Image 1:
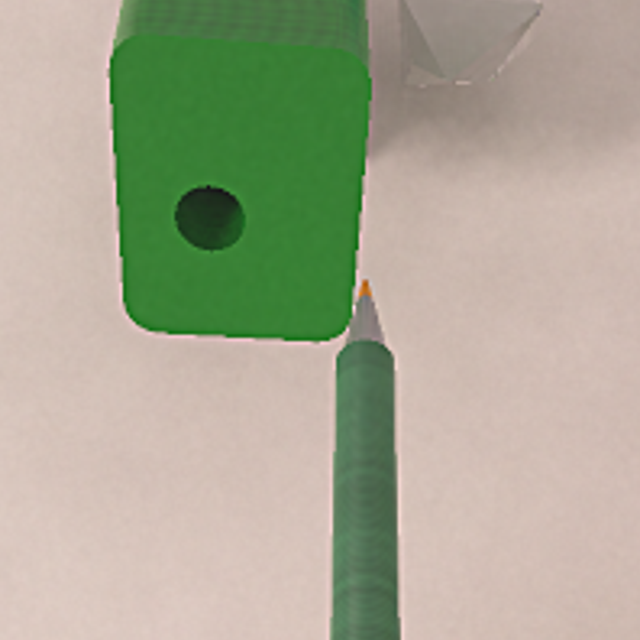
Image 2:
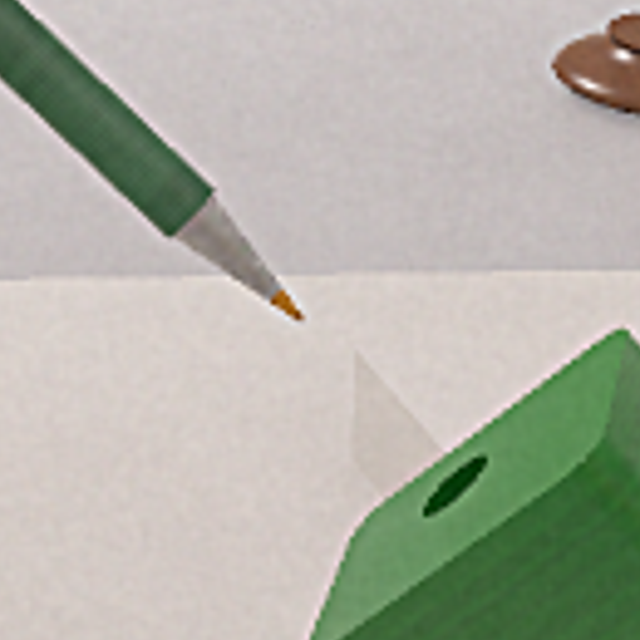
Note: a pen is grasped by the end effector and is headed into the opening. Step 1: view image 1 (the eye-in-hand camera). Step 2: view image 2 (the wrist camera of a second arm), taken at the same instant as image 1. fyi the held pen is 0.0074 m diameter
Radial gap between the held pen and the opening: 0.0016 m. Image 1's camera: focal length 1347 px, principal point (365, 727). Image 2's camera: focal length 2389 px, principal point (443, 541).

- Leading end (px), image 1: (365, 282)
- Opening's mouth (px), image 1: (210, 219)
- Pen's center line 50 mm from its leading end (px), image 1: (365, 565)
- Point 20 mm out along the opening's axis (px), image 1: (203, 295)
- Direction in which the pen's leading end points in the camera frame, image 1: [0.00, -0.81, 0.58]
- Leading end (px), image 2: (302, 320)
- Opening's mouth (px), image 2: (455, 485)
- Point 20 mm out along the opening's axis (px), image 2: (343, 368)
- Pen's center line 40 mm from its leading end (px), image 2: (26, 56)
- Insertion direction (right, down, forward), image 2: [0.67, 0.69, 0.27]
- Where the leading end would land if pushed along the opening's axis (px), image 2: (495, 523)
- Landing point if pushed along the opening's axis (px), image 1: (359, 159)
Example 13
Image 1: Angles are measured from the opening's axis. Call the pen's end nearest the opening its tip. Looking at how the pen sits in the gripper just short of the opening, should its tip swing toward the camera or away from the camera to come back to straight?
Its tip should swing 3.6° away from the camera.
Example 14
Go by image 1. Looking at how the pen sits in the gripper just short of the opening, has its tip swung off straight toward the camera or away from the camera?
Its tip has swung 3.6° toward the camera.
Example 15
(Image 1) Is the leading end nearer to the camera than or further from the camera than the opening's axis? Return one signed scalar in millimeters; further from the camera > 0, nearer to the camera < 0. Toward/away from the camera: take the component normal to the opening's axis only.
-11
